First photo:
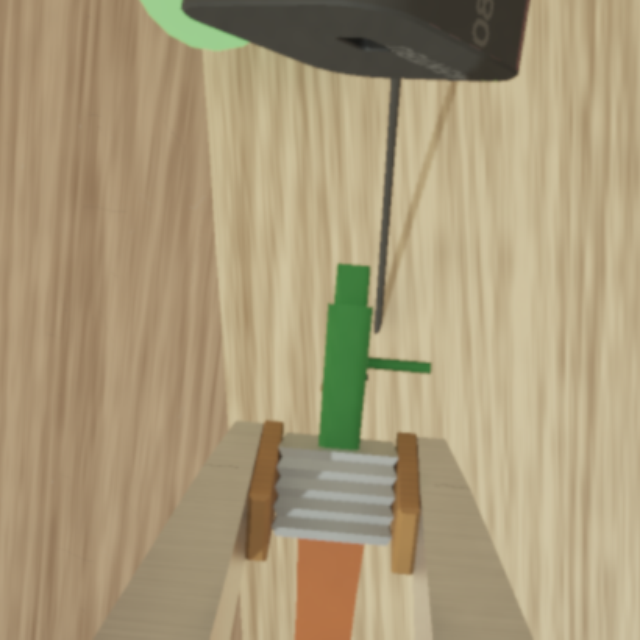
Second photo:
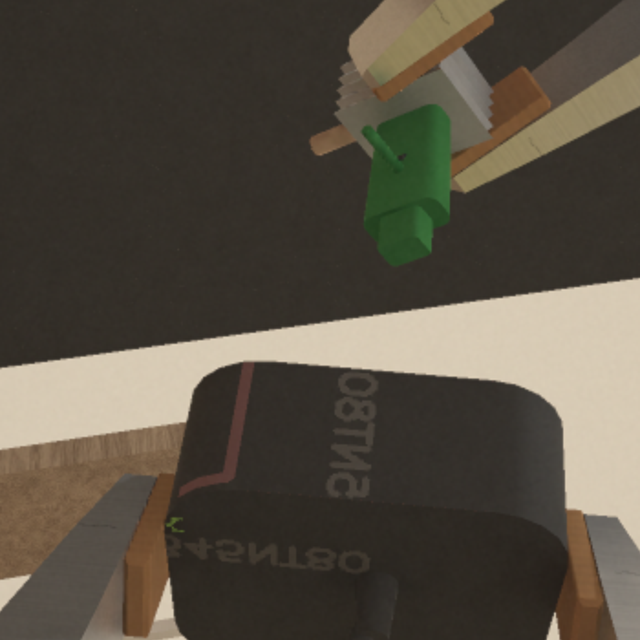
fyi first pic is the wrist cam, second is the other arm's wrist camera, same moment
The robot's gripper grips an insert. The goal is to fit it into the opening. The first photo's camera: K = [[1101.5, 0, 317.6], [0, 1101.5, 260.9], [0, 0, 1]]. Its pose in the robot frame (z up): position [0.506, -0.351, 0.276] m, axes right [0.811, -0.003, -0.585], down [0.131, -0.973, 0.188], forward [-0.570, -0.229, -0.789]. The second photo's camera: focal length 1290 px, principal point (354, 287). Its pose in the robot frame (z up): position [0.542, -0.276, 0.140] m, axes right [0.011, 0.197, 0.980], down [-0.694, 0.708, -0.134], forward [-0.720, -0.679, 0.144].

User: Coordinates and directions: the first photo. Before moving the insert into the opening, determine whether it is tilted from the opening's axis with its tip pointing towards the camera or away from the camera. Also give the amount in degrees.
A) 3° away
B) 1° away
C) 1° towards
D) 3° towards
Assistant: A

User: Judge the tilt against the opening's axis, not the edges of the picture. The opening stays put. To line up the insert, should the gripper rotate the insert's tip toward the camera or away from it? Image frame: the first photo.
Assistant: Rotate the tip 3° toward the camera.

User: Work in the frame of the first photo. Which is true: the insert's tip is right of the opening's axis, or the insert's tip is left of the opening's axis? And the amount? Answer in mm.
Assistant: Right, 3 mm

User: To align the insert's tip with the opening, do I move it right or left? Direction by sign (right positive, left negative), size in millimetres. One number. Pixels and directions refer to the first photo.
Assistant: -3

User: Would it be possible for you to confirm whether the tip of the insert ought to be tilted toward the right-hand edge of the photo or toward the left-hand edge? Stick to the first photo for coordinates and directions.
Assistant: It ought to be tilted toward the right-hand edge.

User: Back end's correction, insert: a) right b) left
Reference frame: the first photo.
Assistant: b

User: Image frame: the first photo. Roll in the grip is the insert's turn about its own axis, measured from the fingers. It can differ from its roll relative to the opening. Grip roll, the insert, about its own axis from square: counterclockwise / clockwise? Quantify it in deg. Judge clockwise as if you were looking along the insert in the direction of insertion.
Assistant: 0°

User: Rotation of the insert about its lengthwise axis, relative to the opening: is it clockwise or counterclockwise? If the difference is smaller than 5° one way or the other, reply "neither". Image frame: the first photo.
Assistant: Clockwise

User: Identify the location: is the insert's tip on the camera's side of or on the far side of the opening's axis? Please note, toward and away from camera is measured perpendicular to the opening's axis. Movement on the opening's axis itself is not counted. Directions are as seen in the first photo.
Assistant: Camera's side

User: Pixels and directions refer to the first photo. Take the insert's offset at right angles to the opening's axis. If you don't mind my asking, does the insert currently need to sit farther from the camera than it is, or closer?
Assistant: farther
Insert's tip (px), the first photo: (354, 265)
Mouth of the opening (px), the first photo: (363, 44)
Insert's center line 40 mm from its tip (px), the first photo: (326, 599)
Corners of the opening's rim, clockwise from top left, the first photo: (333, 37), (364, 37), (393, 50), (362, 50)
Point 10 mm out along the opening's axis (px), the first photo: (351, 124)
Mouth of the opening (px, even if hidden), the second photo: (387, 452)
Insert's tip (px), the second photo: (404, 251)
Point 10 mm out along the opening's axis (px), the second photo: (392, 381)
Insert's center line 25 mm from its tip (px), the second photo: (414, 107)
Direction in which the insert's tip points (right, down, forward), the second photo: [-0.08, 0.78, -0.63]
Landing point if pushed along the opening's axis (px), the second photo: (390, 431)
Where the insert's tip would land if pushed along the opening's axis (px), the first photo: (389, 44)
